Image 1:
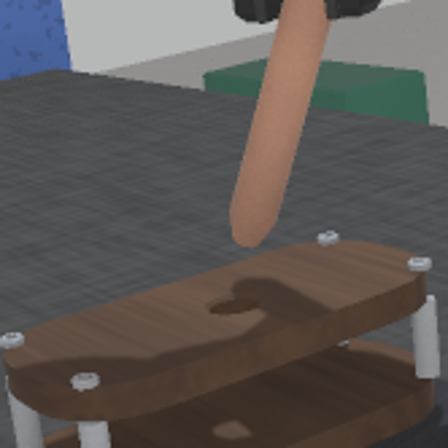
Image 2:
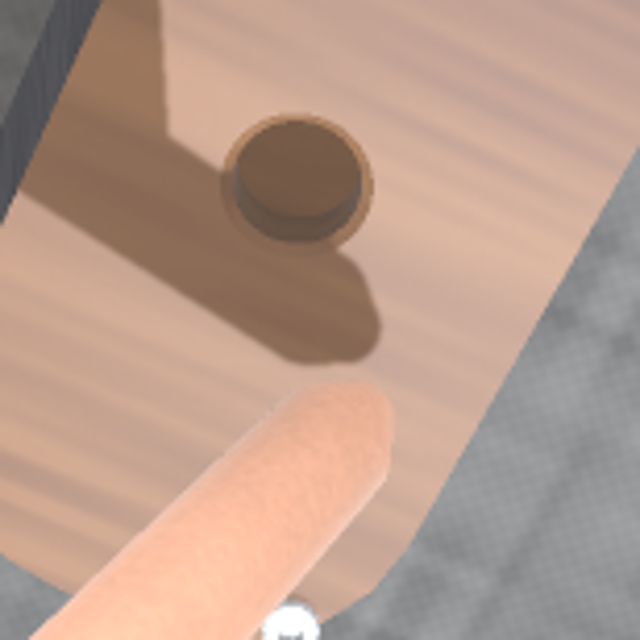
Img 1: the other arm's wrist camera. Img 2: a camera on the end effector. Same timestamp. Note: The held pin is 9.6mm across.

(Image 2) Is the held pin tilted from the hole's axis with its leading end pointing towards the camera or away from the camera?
Towards

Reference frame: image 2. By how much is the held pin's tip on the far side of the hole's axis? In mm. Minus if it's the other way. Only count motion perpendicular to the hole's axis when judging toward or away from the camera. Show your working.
Image 2: leading end at (361, 411), hole at (296, 186)
Image 1: leading end at (246, 240), hole at (234, 303)
Let g be the gap along the axis, d the offset away from image 2's camera, and s the offset to the right in image 2
s ≈ 5.8 mm
In image 2 it looks 16.1 mm out along the axis: 0.34 g + 0.94 d - 0.06 s = 16.1
In image 1 it looks 12.3 mm out along the axis: 0.94 g + 0.27 d + 0.19 s = 12.3
Solving: g = 7.7 mm, d = 14.7 mm
Answer: +14.7

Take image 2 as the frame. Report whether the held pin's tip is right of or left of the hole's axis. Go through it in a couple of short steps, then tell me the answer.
Leading end at (361, 411), hole at (296, 186)
Gap along the axis ≈ 7.6 mm
Pushed straight in, it lands at (361, 367)
Its miss has a component of 74.8 px right
Scale that way ≈ 12.94 px/mm
Offset = 74.8 / 12.94 = 5.8 mm
Answer: Right

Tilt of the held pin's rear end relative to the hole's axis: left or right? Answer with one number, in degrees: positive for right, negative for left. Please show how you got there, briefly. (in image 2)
Leading end at (361, 411)
30 mm back along its center line: (163, 619)
If it were straight, that would be at (357, 639)
The difference has a component of 196.1 px left
At about 16.58 px/mm, that's 196.1 / 16.58 = 11.8 mm
Its rear end leans asin(11.8 / 30) = 23° that way, so its leading end points right
Answer: -23
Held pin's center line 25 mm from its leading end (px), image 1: (276, 129)
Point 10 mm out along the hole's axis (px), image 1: (228, 254)
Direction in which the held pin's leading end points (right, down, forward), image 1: [-0.17, 0.88, 0.45]
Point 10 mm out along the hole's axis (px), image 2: (291, 234)
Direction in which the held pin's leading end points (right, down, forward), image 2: [0.40, -0.35, 0.85]
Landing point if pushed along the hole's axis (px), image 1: (250, 276)

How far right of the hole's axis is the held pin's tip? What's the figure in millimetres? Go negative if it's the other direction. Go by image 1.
+3.8

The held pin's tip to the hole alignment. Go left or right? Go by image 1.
Left

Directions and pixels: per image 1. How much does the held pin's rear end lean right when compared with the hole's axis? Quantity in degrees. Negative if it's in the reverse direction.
+20

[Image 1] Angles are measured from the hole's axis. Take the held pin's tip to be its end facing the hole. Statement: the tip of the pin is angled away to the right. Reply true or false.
false
